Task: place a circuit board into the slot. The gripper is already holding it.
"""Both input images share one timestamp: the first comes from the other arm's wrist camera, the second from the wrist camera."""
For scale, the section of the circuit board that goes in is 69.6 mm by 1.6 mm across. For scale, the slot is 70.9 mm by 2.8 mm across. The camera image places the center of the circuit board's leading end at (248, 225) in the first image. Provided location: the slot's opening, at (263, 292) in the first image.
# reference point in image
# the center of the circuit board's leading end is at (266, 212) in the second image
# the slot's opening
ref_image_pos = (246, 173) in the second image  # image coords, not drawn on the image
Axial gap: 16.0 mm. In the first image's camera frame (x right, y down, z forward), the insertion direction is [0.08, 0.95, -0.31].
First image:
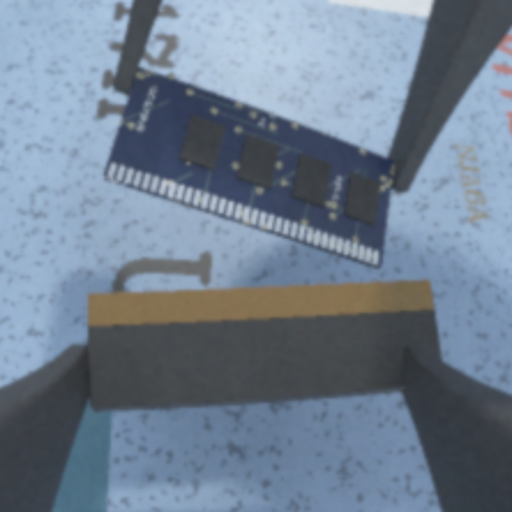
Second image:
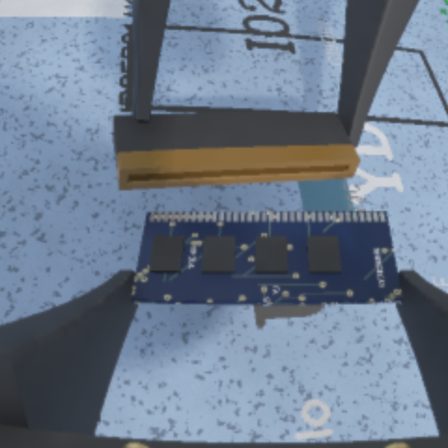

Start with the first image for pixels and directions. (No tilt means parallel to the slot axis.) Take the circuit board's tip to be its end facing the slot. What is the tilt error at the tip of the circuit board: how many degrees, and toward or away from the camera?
3° toward the camera
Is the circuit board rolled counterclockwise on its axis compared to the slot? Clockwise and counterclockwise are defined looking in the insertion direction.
Yes
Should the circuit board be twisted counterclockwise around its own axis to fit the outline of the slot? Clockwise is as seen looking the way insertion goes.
No
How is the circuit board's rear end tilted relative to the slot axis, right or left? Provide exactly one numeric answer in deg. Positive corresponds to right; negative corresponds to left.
16
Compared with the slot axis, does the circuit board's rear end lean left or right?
Right
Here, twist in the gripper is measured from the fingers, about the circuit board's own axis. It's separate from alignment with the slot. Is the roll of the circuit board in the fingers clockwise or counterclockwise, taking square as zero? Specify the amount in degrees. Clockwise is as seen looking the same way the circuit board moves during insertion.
0 deg
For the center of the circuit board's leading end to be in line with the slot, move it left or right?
Right
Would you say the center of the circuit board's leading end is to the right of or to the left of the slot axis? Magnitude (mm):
Left, 2.1 mm
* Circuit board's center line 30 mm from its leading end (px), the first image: (271, 116)
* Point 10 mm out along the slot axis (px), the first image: (259, 249)
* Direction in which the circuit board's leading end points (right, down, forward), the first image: [-0.19, 0.92, -0.33]
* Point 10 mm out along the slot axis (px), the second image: (254, 198)
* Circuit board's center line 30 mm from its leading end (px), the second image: (266, 301)
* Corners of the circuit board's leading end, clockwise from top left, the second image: (151, 210), (382, 210), (381, 214), (152, 214)
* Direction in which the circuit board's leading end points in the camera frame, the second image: [0.01, -0.74, 0.67]
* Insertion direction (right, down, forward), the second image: [-0.26, -0.75, 0.61]
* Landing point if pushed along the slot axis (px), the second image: (252, 173)
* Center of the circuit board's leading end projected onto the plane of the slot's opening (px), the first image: (253, 292)
